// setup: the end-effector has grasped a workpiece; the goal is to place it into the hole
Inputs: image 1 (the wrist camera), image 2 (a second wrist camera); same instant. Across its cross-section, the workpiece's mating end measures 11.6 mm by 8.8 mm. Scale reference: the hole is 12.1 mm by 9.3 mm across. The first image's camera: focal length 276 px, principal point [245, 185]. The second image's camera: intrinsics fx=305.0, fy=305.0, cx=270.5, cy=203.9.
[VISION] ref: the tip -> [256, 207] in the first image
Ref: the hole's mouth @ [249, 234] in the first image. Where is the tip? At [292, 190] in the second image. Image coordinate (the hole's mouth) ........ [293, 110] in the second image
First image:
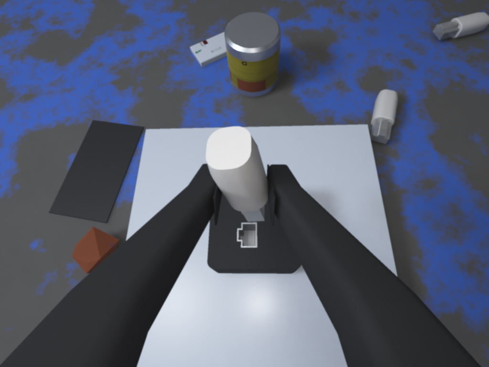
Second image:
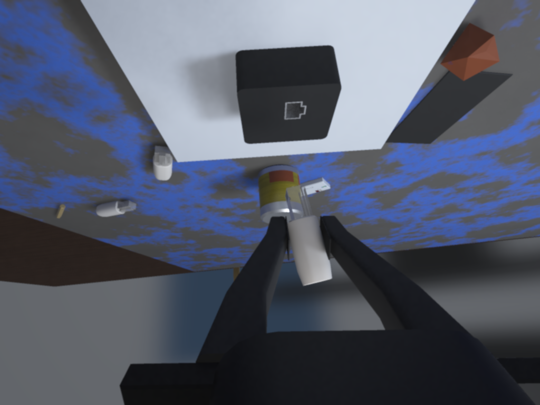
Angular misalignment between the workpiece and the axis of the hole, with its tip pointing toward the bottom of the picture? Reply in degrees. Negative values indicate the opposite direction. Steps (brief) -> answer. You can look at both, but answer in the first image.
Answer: Tip at [256, 207]
30 mm back along its center line: [239, 170]
If it were straight, that would be at [254, 175]
The difference has a component of 5.8 px toward the top of the picture
At about 3.04 px/mm, that's 5.8 / 3.04 = 1.9 mm
Its rear end leans asin(1.9 / 30) = 4° that way, so its tip points toward the bottom of the picture
Answer: 4

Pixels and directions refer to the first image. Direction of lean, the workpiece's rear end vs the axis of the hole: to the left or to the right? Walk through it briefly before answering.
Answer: Tip at [256, 207]
30 mm back along its center line: [239, 170]
If it were straight, that would be at [254, 175]
The difference has a component of 15.7 px to the left
At about 3.36 px/mm, that's 15.7 / 3.36 = 4.7 mm
Its rear end leans asin(4.7 / 30) = 9° that way, so its tip points to the right
Answer: left

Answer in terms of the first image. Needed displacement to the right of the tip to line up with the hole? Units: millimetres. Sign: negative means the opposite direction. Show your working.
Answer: Tip at [256, 207], hole at [249, 234]
Gap along the axis ≈ 43.9 mm
Pushed straight in, it lands at [257, 233]
Its miss has a component of 8.4 px to the right
Scale that way ≈ 1.85 px/mm
Offset = 8.4 / 1.85 = 4.5 mm
Answer: -4.5

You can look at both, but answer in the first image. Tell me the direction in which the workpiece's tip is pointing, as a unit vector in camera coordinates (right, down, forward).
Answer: [0.21, 0.44, 0.87]

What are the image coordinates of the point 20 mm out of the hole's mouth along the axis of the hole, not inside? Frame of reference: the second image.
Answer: [297, 144]

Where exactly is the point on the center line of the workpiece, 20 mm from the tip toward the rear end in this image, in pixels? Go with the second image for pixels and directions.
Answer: [303, 231]

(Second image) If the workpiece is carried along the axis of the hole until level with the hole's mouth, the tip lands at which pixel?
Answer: [284, 112]

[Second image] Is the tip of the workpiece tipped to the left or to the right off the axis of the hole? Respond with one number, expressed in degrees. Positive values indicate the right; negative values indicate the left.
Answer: -9

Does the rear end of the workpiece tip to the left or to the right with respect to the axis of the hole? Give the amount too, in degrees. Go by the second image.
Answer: right, 9 degrees
